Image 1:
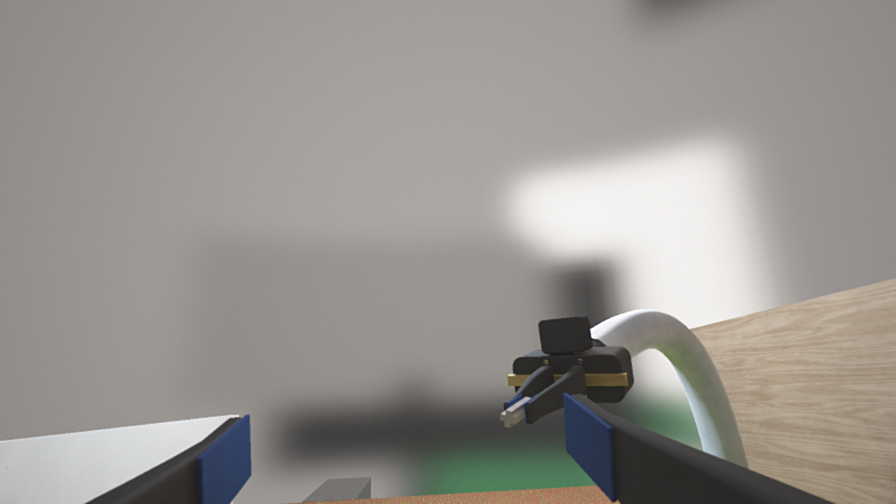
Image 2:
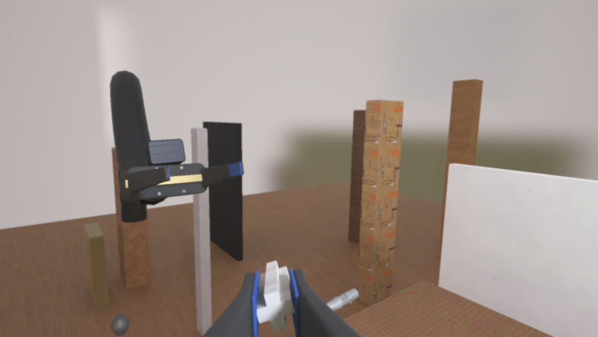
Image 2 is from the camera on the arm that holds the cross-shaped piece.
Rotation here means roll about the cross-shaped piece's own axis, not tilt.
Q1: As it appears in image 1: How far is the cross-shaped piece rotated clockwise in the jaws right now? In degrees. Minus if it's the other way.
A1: +12
